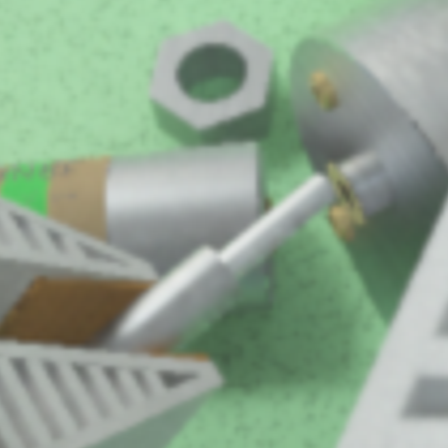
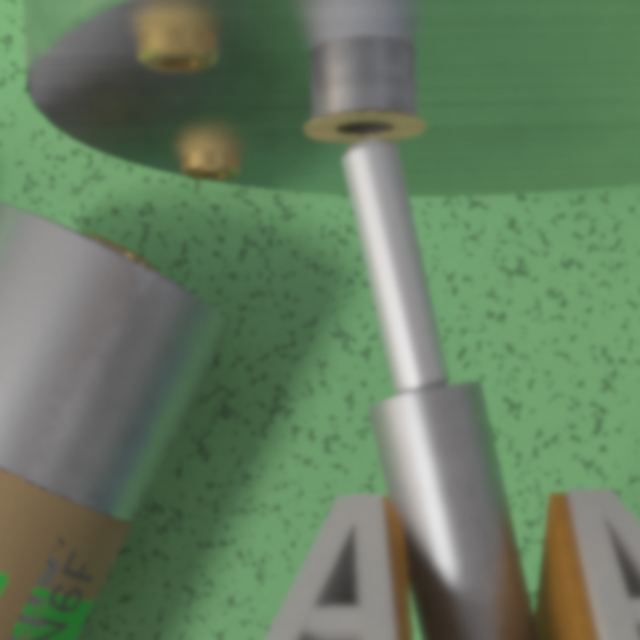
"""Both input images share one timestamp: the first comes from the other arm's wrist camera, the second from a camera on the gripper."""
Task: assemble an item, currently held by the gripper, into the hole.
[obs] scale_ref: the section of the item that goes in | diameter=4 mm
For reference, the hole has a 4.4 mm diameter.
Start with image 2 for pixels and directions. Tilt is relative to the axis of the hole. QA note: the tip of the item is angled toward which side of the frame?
Left
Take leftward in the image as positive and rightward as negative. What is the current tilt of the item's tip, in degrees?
12°
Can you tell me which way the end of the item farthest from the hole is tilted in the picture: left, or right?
Right
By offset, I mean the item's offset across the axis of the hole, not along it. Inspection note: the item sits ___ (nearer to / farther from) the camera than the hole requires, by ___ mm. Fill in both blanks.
Nearer to, 5 mm
